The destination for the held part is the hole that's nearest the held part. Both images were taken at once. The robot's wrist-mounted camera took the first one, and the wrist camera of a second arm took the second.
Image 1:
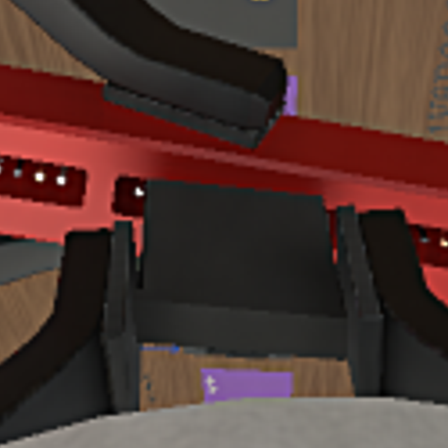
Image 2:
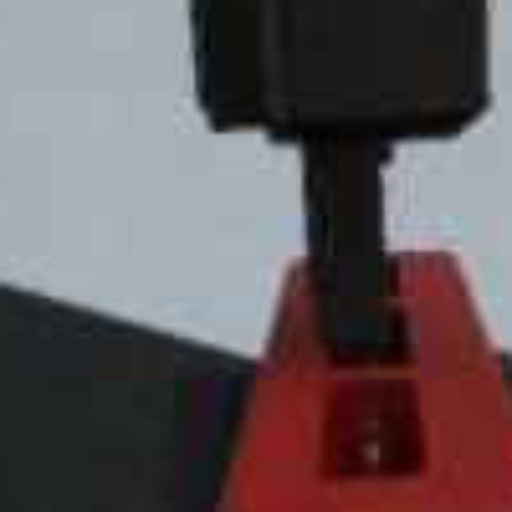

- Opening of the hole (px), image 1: (203, 209)
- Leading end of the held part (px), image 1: (233, 203)
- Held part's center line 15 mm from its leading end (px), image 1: (237, 265)
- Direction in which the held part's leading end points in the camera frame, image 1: [-0.03, -0.55, 0.84]
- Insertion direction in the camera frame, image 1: [0.00, -0.54, 0.84]
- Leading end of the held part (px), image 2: (346, 322)
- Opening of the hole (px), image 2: (369, 335)
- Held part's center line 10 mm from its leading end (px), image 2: (339, 200)
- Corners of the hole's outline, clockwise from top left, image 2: (332, 309), (404, 305), (413, 366), (326, 370)
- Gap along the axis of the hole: 0.4 mm
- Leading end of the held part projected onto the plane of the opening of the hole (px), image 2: (346, 327)
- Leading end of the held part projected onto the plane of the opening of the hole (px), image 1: (233, 201)
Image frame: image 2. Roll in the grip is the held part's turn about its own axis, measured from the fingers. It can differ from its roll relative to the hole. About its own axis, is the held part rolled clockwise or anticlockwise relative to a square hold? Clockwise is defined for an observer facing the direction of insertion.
Clockwise
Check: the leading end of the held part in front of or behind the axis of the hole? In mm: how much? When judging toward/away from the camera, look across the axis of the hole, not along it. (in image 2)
Behind, 3.8 mm
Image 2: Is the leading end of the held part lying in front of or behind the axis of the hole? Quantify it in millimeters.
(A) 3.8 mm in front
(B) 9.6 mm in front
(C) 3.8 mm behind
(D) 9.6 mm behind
C
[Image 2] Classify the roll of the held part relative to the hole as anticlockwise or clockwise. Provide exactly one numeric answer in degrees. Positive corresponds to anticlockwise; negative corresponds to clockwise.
+3
